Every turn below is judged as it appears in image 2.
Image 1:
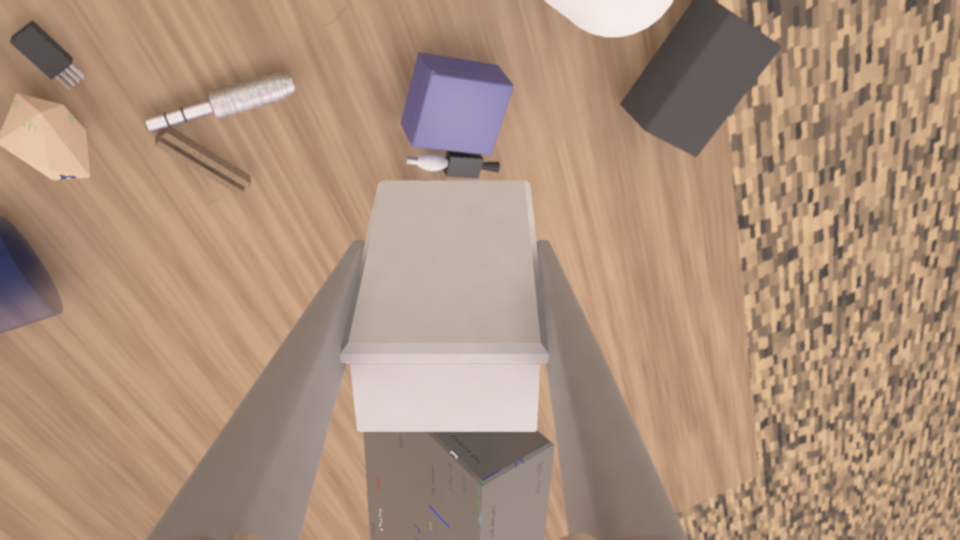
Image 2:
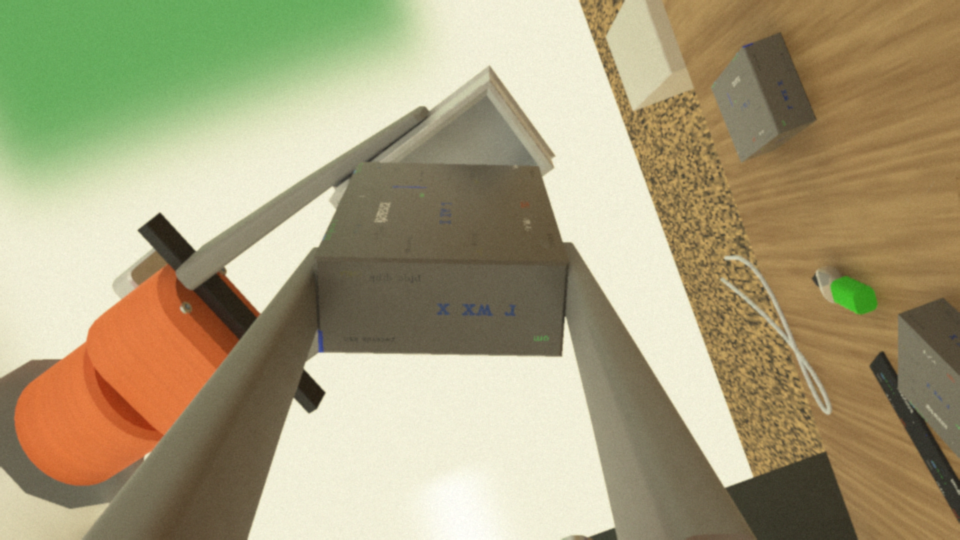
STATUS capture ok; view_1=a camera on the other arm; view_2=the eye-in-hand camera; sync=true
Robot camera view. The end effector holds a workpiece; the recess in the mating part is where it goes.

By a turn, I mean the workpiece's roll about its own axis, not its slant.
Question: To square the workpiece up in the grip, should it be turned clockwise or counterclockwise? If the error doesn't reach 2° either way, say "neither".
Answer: Counterclockwise
